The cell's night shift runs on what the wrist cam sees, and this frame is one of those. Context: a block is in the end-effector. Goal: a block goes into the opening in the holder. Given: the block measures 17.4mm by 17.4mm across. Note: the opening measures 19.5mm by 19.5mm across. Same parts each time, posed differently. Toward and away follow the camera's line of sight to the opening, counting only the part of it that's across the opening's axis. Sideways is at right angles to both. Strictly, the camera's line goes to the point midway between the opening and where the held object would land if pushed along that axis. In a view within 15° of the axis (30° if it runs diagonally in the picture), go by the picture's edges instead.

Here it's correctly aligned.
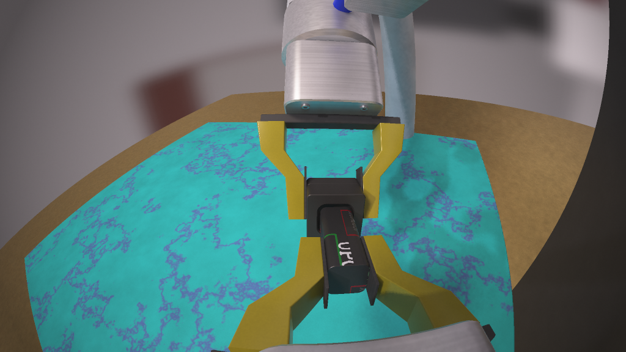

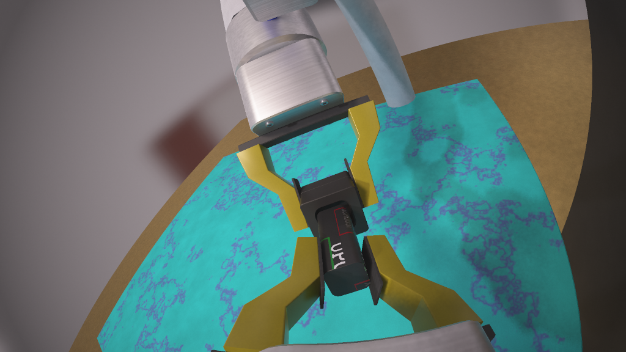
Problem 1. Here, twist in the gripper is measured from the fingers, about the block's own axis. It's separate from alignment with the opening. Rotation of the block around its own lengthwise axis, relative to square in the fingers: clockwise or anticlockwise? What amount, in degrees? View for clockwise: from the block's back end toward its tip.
22° anticlockwise
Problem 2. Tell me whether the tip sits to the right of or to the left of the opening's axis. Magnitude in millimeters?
0.6 mm left
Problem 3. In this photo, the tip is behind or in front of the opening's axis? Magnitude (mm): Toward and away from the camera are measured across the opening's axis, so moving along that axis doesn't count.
0.3 mm behind
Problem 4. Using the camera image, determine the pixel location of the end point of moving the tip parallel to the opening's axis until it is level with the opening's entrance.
(335, 219)

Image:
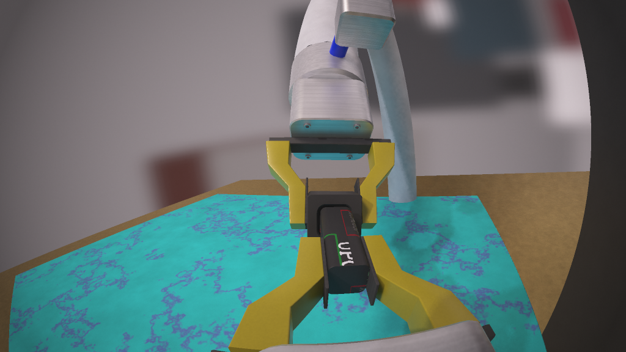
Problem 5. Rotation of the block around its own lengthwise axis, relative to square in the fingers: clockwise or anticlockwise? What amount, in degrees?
0°
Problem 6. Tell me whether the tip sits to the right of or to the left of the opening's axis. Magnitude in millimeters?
0.1 mm left
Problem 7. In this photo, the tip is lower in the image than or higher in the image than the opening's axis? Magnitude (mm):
1.9 mm higher
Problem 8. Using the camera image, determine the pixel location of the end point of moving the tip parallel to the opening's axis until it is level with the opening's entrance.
(334, 218)

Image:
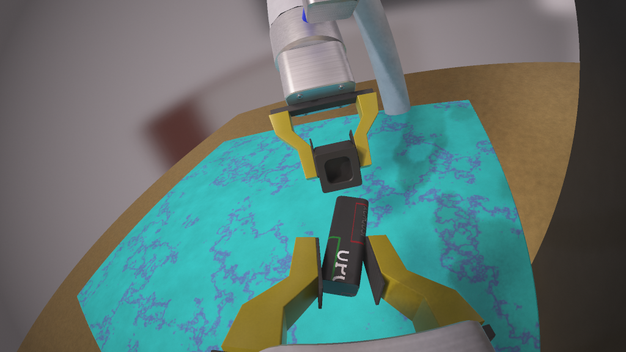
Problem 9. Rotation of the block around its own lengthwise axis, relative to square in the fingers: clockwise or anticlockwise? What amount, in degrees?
3° anticlockwise
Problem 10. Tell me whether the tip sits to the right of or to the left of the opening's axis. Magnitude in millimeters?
0.6 mm left
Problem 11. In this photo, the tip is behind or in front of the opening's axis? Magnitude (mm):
0.4 mm in front
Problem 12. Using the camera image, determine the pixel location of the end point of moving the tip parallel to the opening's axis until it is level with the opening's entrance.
(338, 170)

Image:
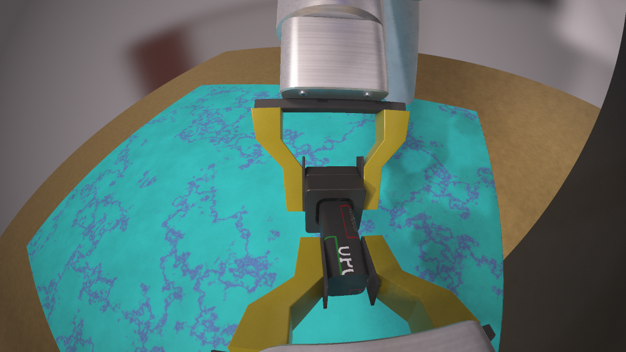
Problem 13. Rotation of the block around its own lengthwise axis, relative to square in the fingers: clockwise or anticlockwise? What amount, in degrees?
0°
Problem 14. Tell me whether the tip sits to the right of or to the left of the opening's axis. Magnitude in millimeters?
0.1 mm left
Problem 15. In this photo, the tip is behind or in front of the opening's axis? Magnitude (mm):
0.1 mm behind
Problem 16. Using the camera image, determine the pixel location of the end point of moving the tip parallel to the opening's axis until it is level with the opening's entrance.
(334, 213)

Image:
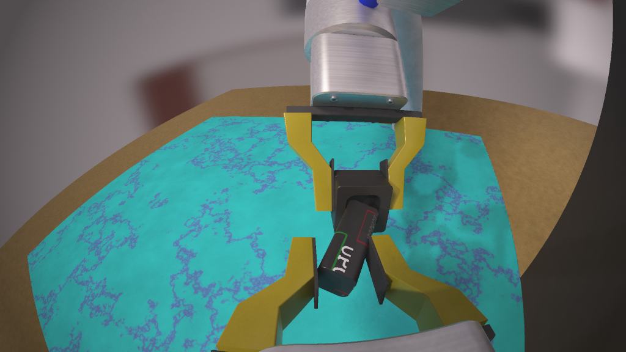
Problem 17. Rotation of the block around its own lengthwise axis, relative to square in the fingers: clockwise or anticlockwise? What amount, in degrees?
12° clockwise
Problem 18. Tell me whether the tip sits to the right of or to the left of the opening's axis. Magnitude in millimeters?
2.3 mm left
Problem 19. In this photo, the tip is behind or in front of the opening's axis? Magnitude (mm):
1.5 mm in front
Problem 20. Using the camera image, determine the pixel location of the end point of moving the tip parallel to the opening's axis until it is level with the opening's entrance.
(358, 210)

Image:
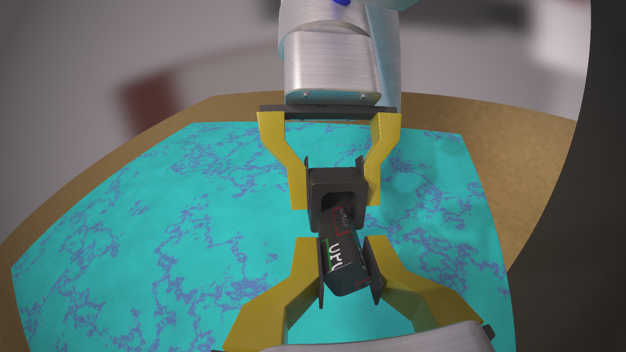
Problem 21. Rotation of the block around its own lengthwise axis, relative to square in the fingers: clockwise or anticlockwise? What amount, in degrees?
29° anticlockwise
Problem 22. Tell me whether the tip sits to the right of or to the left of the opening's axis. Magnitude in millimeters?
4.4 mm left
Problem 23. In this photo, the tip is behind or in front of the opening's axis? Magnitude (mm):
4.7 mm behind
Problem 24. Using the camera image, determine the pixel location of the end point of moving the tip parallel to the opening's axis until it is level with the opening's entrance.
(334, 217)
